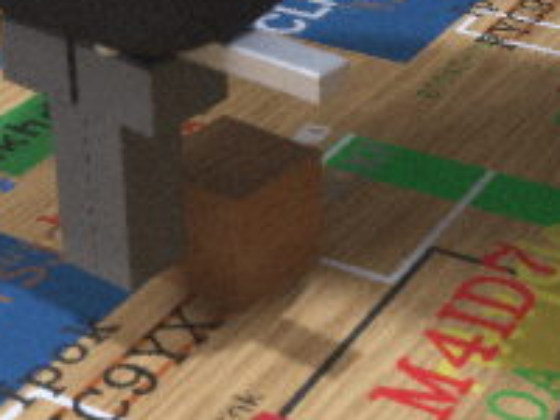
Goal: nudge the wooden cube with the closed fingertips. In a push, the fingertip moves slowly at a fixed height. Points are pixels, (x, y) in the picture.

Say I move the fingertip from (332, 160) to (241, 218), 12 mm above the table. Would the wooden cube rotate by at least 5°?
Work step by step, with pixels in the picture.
In the picture, it goes mostly left.
The center of mass is at (232, 211). Projected to the push's height, it's at (232, 223).
The push's line passes through the center of mass.
Pushing left, through the center of mass, slides it with almost no turn.
Answer: No
